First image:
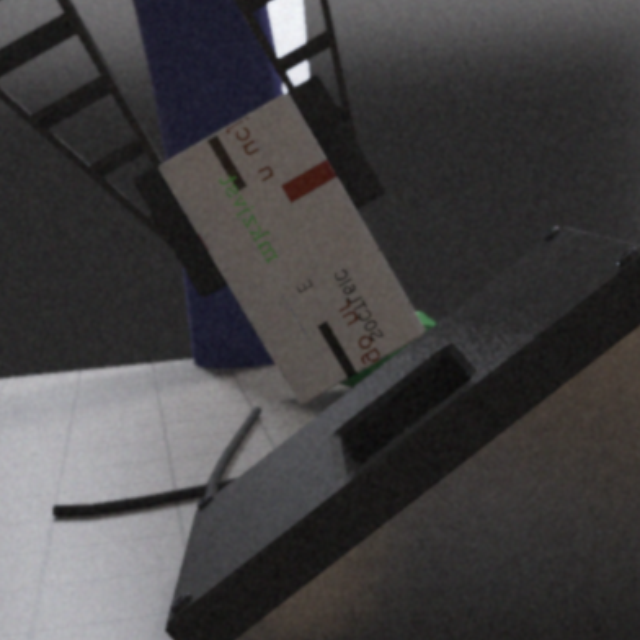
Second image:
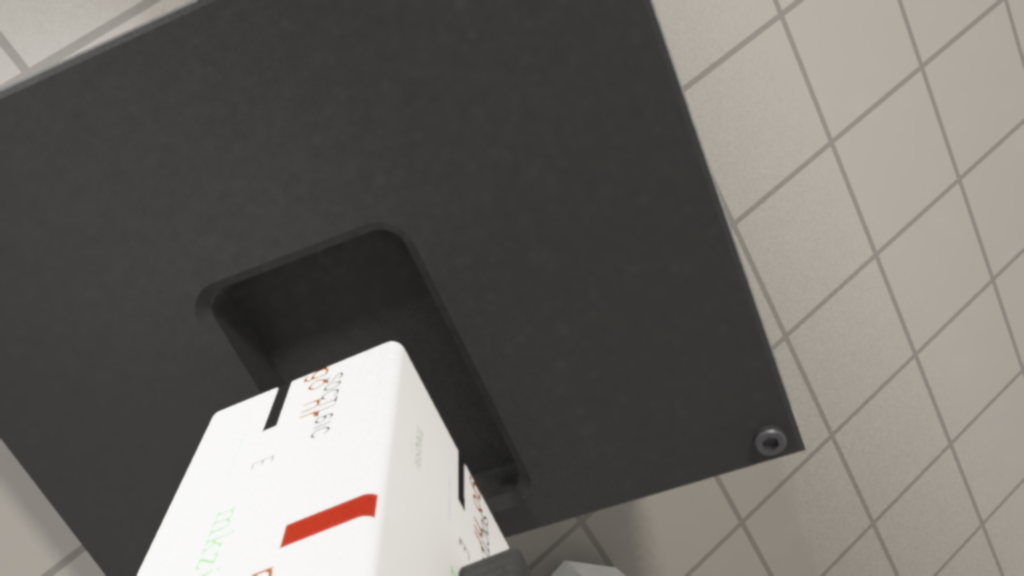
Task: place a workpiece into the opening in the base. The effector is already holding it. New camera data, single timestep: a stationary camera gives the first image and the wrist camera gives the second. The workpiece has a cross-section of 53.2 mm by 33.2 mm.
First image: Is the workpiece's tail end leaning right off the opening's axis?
Yes

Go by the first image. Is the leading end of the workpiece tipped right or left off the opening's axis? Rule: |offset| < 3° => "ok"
Left

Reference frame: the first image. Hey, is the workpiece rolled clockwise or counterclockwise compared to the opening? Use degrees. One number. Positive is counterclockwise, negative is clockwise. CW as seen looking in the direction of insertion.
0

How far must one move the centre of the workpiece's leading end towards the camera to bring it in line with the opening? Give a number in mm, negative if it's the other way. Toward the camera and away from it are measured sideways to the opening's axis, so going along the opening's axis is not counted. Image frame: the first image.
-10.0

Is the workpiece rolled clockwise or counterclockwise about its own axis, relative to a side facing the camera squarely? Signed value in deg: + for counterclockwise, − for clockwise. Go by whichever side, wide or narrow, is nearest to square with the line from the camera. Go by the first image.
-2
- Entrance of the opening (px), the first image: (398, 406)
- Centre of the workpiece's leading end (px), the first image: (359, 354)
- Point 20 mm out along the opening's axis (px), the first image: (349, 344)
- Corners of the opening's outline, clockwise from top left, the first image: (335, 431), (445, 345), (472, 377), (342, 477)
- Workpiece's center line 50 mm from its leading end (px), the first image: (254, 176)
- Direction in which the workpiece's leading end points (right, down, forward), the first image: [0.49, 0.86, 0.14]
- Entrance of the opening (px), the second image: (369, 401)
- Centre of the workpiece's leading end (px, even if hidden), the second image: (377, 504)
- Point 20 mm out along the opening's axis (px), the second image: (344, 468)
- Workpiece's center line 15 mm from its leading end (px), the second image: (369, 563)
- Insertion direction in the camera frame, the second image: [0.05, -0.43, 0.90]
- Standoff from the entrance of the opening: 17.9 mm
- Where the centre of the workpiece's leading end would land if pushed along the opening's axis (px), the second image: (396, 442)
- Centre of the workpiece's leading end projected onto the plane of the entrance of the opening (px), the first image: (403, 411)

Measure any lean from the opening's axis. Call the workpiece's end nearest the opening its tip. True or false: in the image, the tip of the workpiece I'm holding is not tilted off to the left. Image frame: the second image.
False

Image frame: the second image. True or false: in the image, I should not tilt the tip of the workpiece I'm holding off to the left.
True

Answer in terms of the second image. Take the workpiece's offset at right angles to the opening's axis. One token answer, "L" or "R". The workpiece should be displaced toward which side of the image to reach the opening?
L

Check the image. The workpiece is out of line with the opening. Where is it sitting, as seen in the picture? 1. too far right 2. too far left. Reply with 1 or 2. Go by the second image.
1
